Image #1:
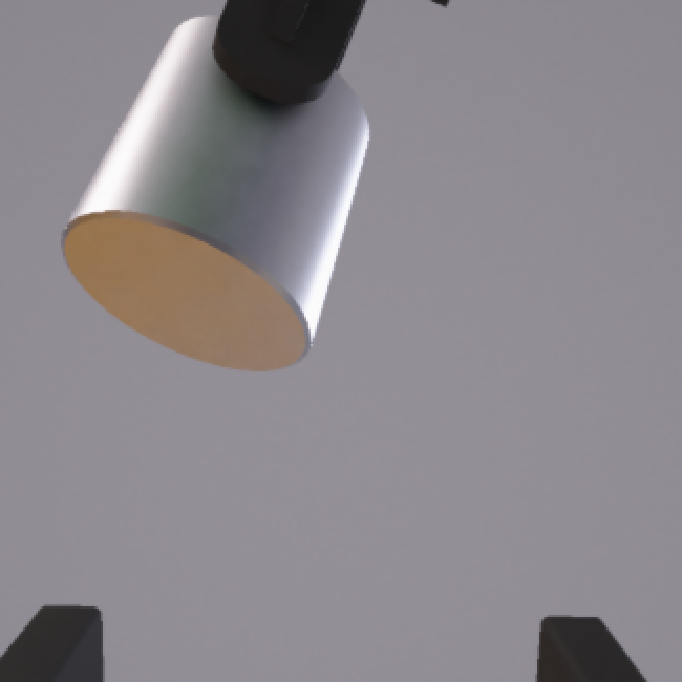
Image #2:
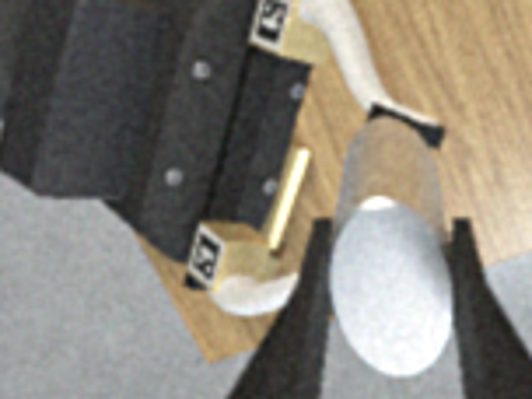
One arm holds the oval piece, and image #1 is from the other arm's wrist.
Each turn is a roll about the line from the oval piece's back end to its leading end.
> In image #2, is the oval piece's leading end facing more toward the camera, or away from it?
away
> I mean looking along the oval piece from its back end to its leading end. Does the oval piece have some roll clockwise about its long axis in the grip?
no
